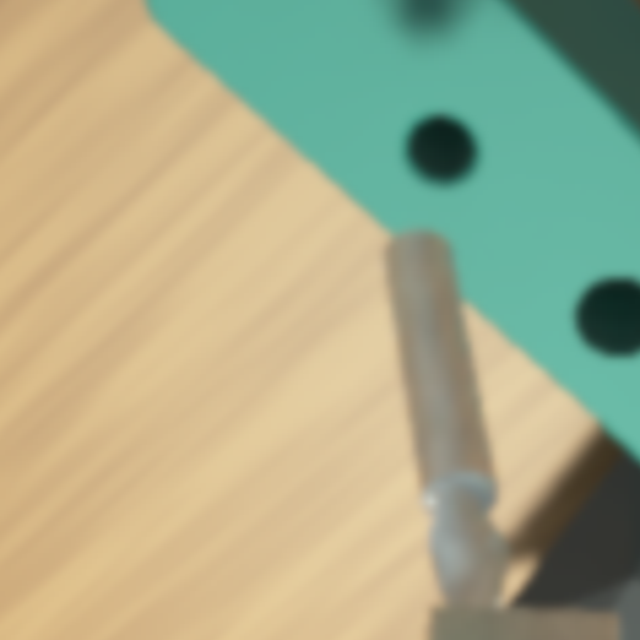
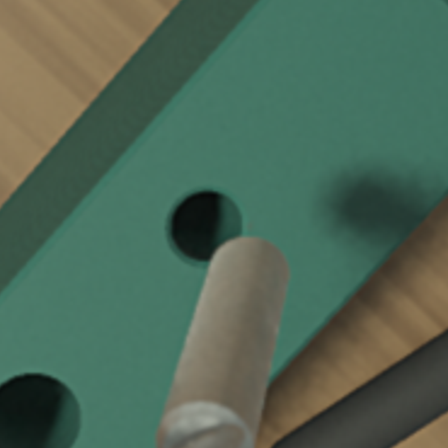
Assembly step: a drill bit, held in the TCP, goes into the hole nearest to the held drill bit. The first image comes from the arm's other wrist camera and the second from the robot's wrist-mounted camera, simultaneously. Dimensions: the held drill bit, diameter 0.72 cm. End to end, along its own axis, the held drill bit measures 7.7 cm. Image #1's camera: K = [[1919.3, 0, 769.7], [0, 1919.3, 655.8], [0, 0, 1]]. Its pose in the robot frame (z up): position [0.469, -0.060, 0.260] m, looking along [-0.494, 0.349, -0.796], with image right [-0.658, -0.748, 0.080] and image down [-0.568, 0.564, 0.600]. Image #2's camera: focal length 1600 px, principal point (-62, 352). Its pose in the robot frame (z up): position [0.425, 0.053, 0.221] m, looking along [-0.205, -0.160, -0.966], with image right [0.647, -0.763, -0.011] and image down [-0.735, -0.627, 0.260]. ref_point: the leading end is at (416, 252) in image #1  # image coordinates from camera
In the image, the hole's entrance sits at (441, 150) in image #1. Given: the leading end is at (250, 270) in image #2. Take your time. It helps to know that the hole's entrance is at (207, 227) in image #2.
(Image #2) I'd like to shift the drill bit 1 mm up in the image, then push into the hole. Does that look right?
No. That move goes the wrong way. Swing the drill bit's tail end 15 deg right and 11 deg up in the image, pivoting on its leading end. Shift the drill bit 1 mm down in the image. Then push it straight in.
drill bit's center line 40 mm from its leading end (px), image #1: (469, 546)
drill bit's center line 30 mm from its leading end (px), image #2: (210, 419)
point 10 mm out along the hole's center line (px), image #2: (221, 245)
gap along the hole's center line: 27 mm
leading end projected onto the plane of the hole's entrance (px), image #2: (206, 218)
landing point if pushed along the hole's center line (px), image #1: (432, 150)
